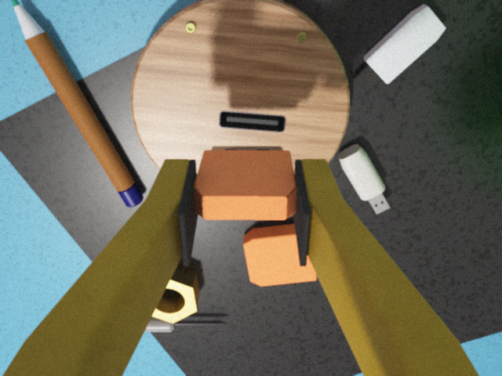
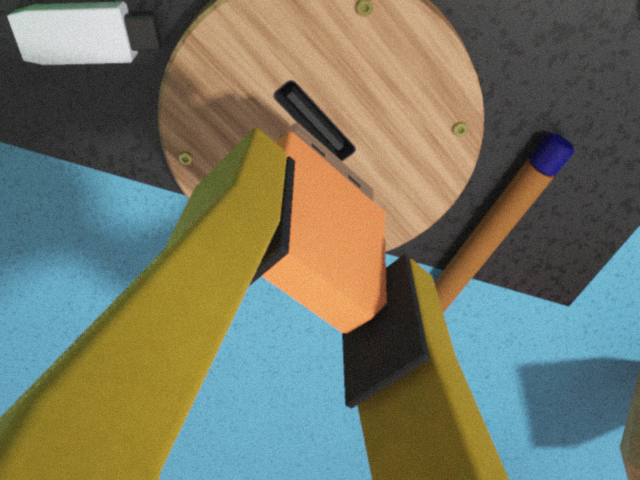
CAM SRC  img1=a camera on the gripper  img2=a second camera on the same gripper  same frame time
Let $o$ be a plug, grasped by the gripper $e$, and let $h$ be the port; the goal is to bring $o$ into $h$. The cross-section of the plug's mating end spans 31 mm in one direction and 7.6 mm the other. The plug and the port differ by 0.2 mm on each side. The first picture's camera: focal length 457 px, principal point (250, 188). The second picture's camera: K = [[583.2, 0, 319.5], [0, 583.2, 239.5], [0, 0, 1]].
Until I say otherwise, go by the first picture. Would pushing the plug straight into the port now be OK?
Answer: No. Tilt the plug's rear end 4 degrees further from the camera, pivoting on its tip. Roll it 5 degrees clockwise, as seen from its rear end. Move the plug 2.0 mm to the right and 4.2 mm nearer to the camera. Then push it straight in.
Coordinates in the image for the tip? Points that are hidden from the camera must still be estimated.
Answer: (247, 154)
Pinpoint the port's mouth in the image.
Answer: (252, 121)
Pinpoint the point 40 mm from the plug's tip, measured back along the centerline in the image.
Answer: (245, 196)
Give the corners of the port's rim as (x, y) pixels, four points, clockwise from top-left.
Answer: (220, 111), (285, 116), (283, 131), (219, 126)
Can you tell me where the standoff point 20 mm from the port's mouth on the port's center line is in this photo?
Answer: (252, 138)
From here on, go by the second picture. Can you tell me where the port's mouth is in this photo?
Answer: (315, 123)
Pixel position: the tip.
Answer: (327, 164)
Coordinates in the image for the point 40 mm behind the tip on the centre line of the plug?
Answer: (316, 264)
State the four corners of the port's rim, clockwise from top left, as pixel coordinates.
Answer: (272, 95), (291, 79), (356, 149), (337, 163)
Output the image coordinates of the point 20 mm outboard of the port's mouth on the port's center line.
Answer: (313, 155)
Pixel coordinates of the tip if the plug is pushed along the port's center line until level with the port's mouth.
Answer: (329, 119)
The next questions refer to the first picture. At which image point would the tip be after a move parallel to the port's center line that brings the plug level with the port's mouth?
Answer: (248, 129)
